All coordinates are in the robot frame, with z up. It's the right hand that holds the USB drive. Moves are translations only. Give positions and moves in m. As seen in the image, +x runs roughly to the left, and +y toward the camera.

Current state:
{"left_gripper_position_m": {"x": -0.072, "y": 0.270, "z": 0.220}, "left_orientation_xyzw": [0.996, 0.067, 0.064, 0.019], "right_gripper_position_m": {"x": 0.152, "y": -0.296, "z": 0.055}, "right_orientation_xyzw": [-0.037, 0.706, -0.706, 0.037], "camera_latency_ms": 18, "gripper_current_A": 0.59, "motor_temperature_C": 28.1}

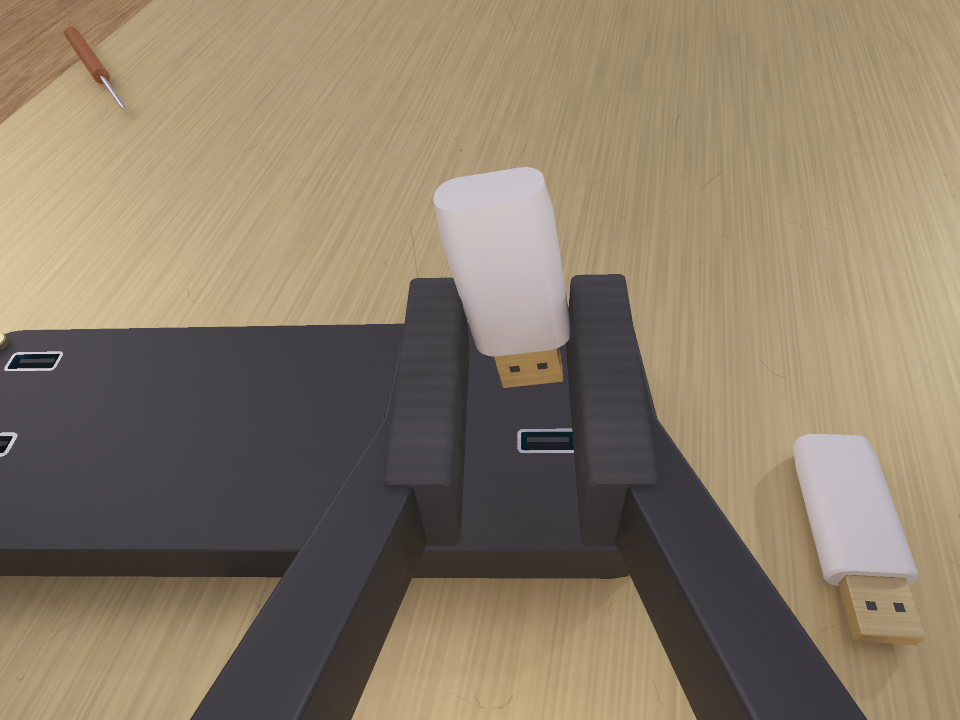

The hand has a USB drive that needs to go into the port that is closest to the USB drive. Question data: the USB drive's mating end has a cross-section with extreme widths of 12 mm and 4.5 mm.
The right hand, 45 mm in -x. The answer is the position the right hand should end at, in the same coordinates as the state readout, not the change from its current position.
{"x": 0.107, "y": -0.296, "z": 0.055}
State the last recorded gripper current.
0.59 A
